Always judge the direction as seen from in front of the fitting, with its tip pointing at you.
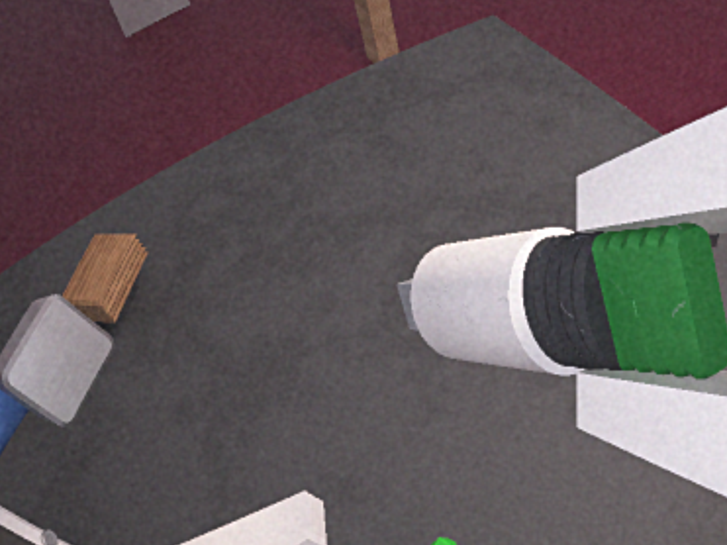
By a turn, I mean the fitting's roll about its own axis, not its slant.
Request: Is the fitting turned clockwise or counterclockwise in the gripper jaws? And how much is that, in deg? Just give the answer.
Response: 18° clockwise
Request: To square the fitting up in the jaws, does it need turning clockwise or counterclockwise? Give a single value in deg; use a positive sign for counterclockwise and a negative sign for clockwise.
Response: 18
